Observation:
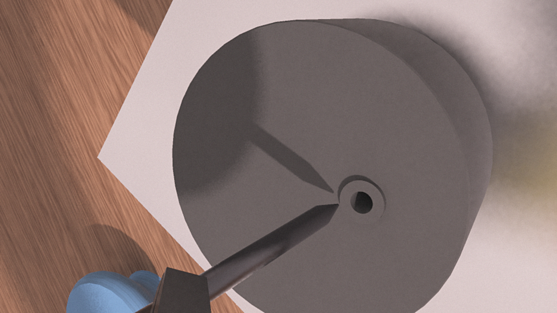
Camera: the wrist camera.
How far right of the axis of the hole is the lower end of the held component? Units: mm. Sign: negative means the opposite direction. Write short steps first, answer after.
Tip at (337, 205), hole at (361, 202)
Gap along the axis ≈ 1.6 mm
Pushed straight in, it lands at (340, 202)
Its miss has a component of 21.0 px left
Scale that way ≈ 4.45 px/mm
Offset = 21.0 / 4.45 = 4.7 mm
=> -4.7
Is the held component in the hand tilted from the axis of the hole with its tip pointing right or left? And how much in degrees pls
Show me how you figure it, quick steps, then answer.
Tip at (337, 205)
30 mm back along its center line: (246, 262)
If it were straight, that would be at (269, 263)
The difference has a component of 24.8 px left
At about 5.31 px/mm, that's 24.8 / 5.31 = 4.7 mm
Its tail end leans asin(4.7 / 30) = 9° that way, so its tip points right
=> 9° right
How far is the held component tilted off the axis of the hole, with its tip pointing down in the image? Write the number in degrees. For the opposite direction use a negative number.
-2
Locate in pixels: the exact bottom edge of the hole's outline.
(360, 213)
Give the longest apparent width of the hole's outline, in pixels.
24
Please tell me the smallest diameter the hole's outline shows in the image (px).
21
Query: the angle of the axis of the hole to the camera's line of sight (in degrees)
28
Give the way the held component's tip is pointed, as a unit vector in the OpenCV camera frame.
[0.61, -0.25, 0.75]
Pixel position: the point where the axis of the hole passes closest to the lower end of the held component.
(358, 205)
